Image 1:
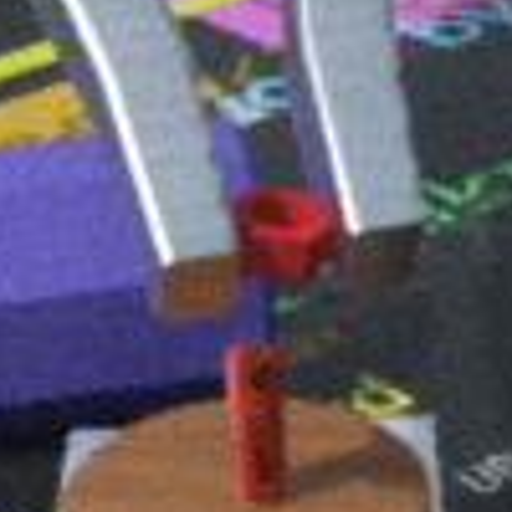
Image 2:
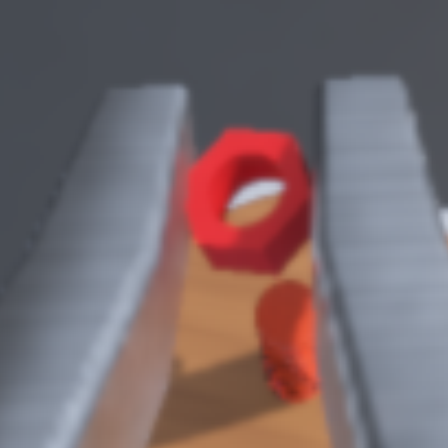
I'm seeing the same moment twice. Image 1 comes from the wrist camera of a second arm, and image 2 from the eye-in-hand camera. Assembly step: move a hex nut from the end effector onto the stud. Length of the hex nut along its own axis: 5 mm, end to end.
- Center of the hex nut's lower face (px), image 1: (271, 259)
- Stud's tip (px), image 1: (253, 353)
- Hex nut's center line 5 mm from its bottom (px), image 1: (280, 214)
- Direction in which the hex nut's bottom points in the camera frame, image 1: [-0.11, 0.76, 0.65]
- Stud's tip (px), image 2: (287, 312)
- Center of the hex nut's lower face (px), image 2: (262, 217)
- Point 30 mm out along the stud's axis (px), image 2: (265, 172)
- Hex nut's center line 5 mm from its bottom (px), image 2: (245, 188)
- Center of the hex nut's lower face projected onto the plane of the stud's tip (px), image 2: (270, 269)
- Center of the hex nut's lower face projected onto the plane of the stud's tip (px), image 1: (276, 368)
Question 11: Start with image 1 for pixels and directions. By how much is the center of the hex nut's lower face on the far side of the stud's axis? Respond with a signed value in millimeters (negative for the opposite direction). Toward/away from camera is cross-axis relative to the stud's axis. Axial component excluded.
-3
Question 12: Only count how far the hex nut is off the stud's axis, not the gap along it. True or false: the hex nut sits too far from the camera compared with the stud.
False
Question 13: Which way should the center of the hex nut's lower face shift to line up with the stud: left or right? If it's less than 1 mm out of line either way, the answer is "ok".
Left
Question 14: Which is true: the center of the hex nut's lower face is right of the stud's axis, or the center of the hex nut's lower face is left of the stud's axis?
Right
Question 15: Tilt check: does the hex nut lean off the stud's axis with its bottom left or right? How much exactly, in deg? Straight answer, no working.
13° left
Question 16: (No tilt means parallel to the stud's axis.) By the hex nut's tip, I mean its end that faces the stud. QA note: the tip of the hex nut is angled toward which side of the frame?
Left
